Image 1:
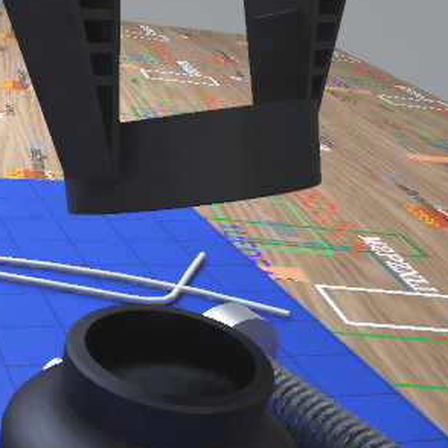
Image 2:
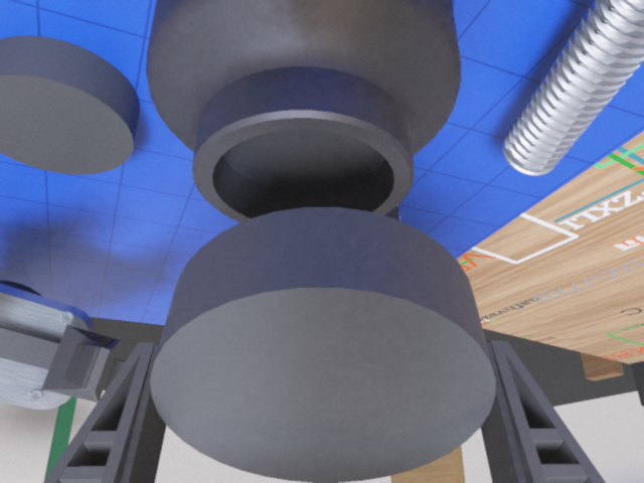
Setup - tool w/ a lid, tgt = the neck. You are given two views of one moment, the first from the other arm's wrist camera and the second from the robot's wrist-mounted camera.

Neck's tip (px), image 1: (169, 349)
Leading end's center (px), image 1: (190, 197)
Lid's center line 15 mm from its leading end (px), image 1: (184, 124)
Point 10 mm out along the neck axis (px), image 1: (178, 309)
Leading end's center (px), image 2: (323, 322)
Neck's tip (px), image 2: (303, 185)
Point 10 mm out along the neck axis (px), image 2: (303, 227)
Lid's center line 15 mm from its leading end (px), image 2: (322, 397)
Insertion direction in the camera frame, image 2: [0.00, -0.89, 0.45]
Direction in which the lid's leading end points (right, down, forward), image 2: [0.01, -0.66, 0.75]
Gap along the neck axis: 32.5 mm
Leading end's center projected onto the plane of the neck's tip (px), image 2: (322, 168)
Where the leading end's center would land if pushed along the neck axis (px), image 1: (162, 333)

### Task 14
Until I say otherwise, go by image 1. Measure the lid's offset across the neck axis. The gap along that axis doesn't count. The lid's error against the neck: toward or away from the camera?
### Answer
Away

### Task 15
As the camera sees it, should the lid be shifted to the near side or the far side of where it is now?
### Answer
the near side

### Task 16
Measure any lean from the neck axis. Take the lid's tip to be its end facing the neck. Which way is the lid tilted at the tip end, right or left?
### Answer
Right

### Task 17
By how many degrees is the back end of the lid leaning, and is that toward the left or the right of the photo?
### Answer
17°, toward the left.

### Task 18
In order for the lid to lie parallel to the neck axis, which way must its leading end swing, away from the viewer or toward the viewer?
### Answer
Away

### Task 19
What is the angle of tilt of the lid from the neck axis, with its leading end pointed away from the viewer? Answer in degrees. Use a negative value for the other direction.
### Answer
-13
